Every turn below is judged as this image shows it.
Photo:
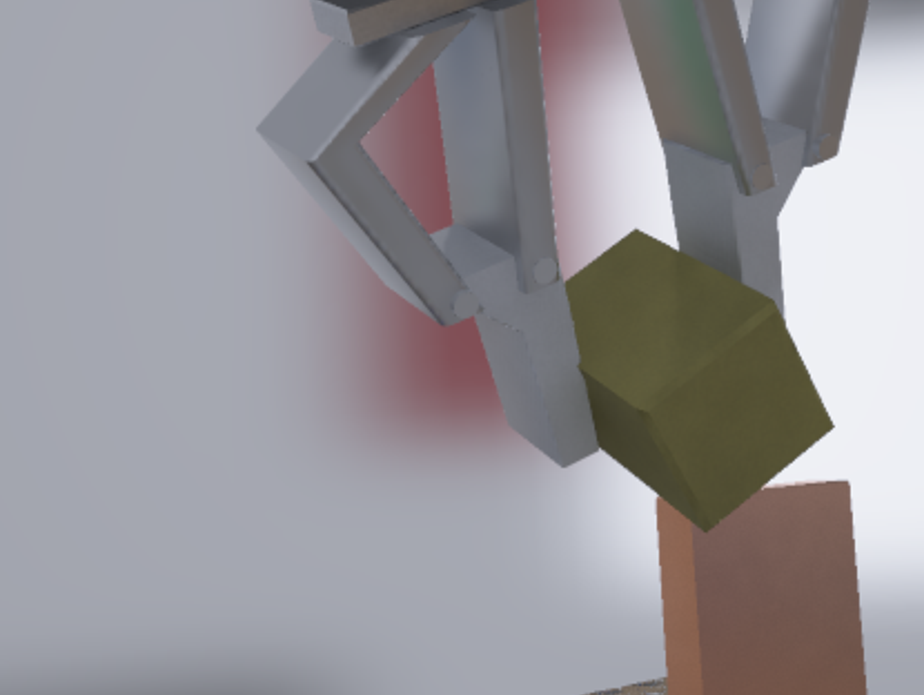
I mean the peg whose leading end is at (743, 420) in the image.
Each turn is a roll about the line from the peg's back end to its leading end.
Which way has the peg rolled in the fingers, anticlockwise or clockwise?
anticlockwise
